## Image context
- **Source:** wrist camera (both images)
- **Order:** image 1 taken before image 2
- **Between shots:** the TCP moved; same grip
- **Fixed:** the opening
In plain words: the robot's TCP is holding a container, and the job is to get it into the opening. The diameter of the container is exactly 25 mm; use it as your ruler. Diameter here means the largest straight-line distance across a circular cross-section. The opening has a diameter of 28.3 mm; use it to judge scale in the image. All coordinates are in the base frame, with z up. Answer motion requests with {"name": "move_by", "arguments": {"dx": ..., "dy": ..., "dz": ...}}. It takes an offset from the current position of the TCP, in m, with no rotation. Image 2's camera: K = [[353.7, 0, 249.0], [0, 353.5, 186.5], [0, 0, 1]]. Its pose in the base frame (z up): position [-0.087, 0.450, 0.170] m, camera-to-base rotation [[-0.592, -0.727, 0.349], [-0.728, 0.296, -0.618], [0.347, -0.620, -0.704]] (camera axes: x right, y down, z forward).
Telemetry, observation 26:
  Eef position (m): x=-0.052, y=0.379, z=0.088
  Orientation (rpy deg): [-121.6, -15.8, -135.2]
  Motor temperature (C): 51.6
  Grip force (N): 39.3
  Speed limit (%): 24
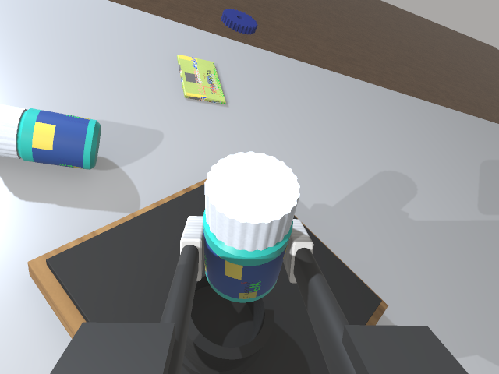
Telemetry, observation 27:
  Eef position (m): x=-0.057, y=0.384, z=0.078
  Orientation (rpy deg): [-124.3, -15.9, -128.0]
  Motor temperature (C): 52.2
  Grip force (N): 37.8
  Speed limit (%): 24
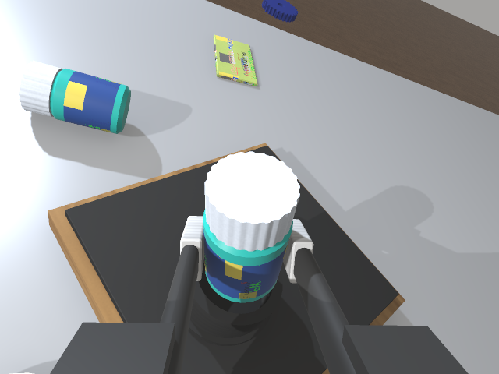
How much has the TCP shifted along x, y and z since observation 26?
x=-0.005, y=0.005, z=-0.010
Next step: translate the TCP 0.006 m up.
{"name": "move_by", "arguments": {"dx": 0.000, "dy": 0.000, "dz": 0.006}}
